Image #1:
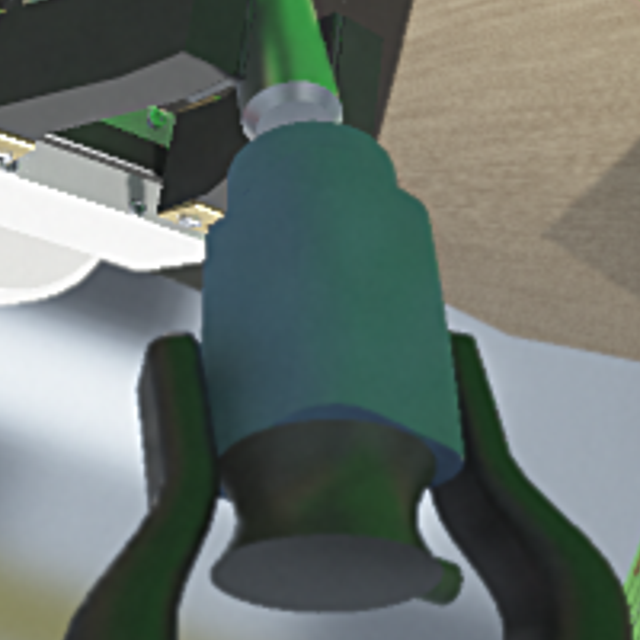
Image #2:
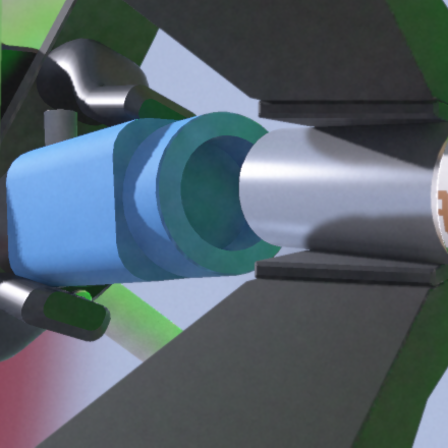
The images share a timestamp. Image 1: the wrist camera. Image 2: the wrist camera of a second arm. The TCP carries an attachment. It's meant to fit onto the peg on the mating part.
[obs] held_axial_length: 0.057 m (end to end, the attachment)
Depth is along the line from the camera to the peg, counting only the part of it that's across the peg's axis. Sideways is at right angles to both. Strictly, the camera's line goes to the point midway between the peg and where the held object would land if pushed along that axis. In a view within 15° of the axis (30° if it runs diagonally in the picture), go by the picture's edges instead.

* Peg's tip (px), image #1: x=294, y=128
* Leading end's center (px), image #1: x=312, y=183
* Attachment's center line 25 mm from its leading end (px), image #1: x=322, y=329
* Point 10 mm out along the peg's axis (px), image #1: x=304, y=178
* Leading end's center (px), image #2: x=232, y=192
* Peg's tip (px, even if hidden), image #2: x=278, y=187
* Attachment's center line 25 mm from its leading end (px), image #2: x=142, y=207
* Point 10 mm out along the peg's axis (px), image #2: x=233, y=185
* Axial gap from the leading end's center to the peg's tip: 13.2 mm
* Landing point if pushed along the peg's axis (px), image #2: x=292, y=195
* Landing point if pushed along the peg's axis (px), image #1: x=298, y=116

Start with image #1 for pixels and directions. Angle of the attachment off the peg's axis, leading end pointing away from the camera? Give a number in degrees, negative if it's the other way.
+5.8

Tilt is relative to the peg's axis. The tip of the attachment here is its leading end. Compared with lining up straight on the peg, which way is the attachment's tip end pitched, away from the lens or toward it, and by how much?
Away from the lens, 5.8°

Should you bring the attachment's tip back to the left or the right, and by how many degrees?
The left, 4.4°

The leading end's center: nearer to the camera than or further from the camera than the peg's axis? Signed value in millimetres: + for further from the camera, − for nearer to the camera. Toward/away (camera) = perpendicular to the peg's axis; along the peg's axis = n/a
-2.4
